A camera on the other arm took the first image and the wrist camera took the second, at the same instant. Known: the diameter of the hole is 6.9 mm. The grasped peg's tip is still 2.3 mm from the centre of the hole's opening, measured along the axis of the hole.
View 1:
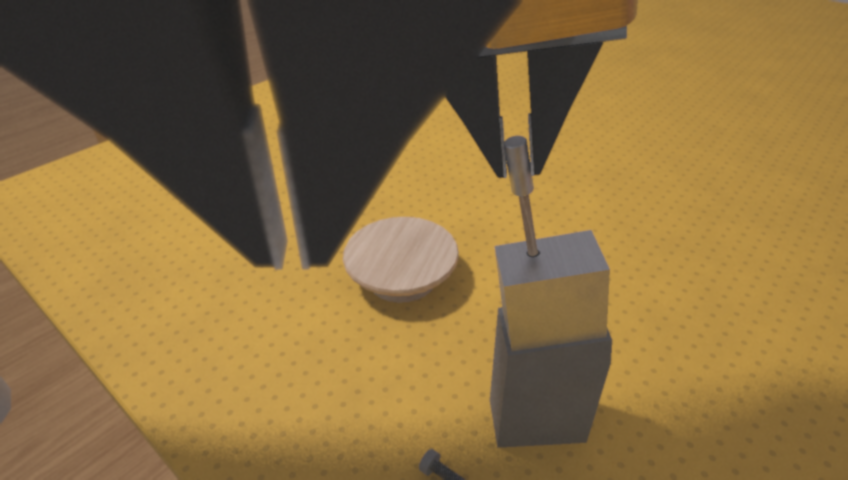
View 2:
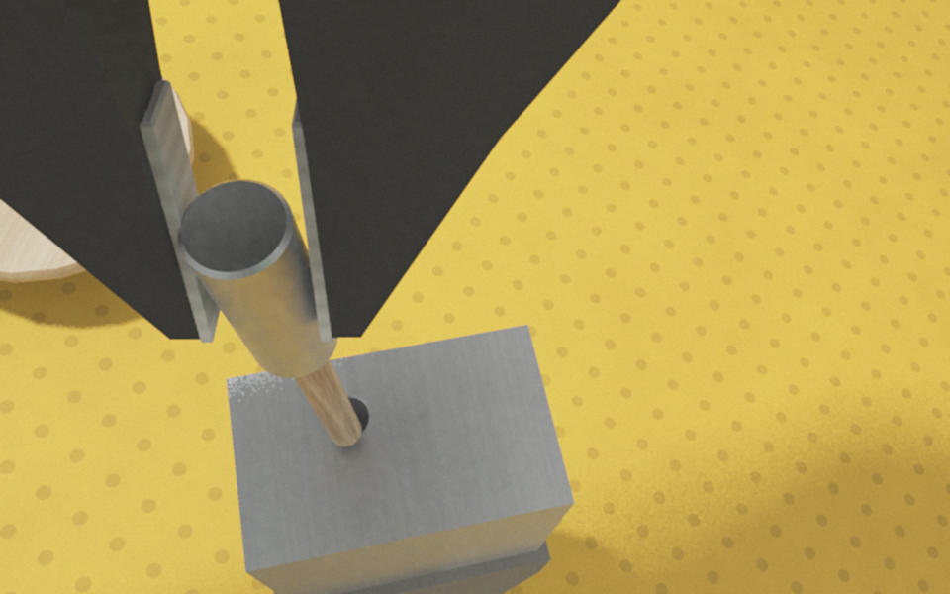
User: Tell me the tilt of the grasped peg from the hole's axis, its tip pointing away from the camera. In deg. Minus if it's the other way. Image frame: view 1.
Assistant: 0

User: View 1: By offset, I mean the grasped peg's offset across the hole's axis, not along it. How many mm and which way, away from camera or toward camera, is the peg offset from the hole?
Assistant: 3 mm toward the camera.

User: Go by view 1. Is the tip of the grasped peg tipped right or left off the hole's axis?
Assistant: right

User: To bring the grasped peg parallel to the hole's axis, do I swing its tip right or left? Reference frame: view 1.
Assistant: left

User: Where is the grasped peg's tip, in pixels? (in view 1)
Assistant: (533, 253)

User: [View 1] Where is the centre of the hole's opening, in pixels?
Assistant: (533, 252)

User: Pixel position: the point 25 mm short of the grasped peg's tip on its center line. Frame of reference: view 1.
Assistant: (526, 215)

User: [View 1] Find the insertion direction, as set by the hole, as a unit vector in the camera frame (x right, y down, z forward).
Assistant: [0.18, 0.76, 0.62]

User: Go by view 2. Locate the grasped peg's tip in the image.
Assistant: (346, 432)

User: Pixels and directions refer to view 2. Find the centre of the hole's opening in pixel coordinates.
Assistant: (348, 416)

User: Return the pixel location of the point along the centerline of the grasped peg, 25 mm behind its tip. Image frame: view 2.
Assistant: (318, 380)

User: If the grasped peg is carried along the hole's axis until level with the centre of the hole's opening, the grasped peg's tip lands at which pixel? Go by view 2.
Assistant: (347, 435)

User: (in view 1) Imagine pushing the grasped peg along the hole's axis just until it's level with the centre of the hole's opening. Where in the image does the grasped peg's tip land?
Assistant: (533, 256)
